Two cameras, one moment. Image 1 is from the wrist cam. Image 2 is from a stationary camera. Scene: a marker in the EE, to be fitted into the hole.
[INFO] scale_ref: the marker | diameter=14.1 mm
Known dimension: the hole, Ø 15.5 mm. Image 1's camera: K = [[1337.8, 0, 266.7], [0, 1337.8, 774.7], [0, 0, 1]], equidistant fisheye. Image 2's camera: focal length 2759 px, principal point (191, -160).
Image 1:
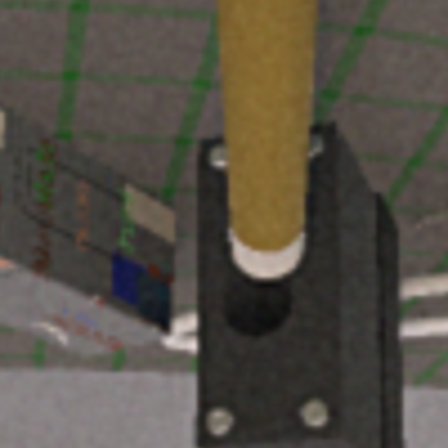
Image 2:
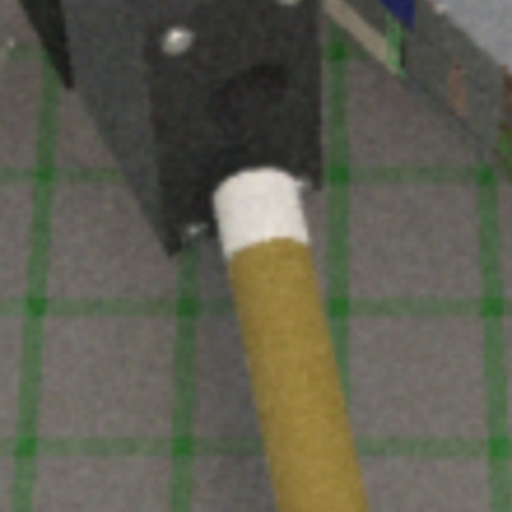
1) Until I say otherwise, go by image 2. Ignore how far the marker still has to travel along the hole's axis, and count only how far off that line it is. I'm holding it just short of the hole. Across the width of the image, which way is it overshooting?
To the left.

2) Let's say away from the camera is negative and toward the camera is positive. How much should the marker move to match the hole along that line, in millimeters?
+5.2 mm

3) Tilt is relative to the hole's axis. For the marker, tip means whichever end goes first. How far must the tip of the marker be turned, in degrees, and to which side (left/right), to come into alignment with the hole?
15 degrees, left

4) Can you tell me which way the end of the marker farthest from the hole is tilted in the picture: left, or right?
Left
